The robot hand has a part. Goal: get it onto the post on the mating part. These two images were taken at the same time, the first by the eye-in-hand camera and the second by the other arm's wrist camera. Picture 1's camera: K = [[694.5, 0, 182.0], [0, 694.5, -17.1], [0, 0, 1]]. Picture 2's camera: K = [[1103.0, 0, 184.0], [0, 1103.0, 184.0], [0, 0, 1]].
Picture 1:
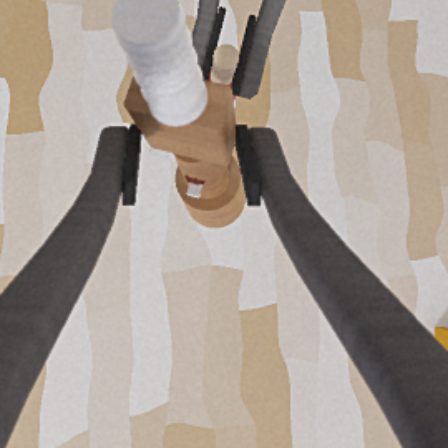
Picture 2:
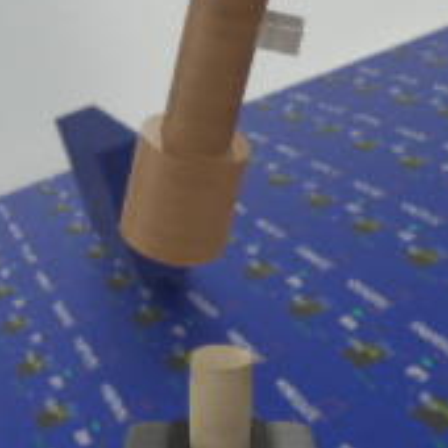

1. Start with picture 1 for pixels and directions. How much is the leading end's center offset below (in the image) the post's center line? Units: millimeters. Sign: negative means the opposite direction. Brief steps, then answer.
Leading end at (215, 197), post at (226, 56)
Gap along the axis ≈ 3.0 mm
Pushed straight on, it lands at (215, 197)
Its miss has a component of 140.5 px toward the bottom of the picture
Scale that way ≈ 4.14 px/mm
Offset = 140.5 / 4.14 = 33.9 mm
Answer: 33.9
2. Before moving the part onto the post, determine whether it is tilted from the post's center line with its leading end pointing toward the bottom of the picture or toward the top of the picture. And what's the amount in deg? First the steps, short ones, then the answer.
Leading end at (215, 197)
50 mm back along its center line: (184, 115)
If it were straight, that would be at (224, 200)
The difference has a component of 86.3 px toward the top of the picture
At about 6.06 px/mm, that's 86.3 / 6.06 = 14.2 mm
Its tail end leans asin(14.2 / 50) = 16° that way, so its leading end points toward the bottom of the picture
Answer: Down, 16°
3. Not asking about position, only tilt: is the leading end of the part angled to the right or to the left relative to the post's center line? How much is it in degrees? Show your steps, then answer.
Leading end at (215, 197)
50 mm back along its center line: (184, 115)
If it were straight, that would be at (224, 200)
The difference has a component of 38.7 px to the left
At about 5.88 px/mm, that's 38.7 / 5.88 = 6.6 mm
Its tail end leans asin(6.6 / 50) = 8° that way, so its leading end points to the right
Answer: Right, 8°
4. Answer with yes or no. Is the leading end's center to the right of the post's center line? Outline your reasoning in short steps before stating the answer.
Leading end at (215, 197), post at (226, 56)
Gap along the axis ≈ 3.0 mm
Pushed straight on, it lands at (215, 197)
Its miss has a component of 13.4 px to the left
Scale that way ≈ 4.08 px/mm
Offset = 13.4 / 4.08 = 3.3 mm
Answer: No
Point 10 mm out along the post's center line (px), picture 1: (228, 48)
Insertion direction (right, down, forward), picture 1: [0.02, 0.28, 0.96]
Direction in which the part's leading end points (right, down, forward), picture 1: [0.15, 0.54, 0.83]
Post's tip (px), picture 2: (221, 356)
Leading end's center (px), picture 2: (172, 237)
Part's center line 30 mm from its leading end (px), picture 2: (221, 30)
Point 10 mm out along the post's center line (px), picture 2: (222, 266)
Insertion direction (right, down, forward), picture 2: [-0.01, 0.97, 0.24]
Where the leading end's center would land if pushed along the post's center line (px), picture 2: (172, 258)
